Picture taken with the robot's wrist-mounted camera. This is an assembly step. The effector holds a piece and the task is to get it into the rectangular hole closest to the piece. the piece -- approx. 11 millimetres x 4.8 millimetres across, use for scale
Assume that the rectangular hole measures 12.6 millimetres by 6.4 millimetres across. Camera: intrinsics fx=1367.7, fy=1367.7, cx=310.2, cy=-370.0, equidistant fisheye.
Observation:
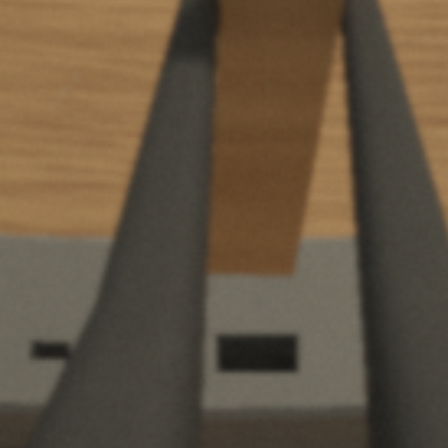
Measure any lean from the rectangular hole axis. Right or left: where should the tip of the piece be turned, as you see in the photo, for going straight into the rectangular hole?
right

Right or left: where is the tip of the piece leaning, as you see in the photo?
left
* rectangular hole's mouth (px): [256, 353]
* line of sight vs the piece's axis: 25°
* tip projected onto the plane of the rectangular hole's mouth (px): [256, 363]
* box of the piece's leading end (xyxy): [208, 244, 290, 274]
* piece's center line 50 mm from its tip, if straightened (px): [237, 58]
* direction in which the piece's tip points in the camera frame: [-0.08, 0.78, 0.62]
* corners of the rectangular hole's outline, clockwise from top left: [215, 335], [297, 334], [298, 371], [215, 372]

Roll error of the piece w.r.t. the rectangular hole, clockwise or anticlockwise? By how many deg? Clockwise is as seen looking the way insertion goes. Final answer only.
0°
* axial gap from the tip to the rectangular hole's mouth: 42.0 mm

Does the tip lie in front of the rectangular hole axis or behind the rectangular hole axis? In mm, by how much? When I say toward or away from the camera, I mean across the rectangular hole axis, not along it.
in front, 1.7 mm

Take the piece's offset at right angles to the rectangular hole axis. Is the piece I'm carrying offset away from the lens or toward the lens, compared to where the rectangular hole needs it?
It's offset toward the lens.
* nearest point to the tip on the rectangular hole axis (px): [249, 247]
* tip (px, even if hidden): [249, 259]

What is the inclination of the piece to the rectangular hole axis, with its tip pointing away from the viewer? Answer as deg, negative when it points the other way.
-1
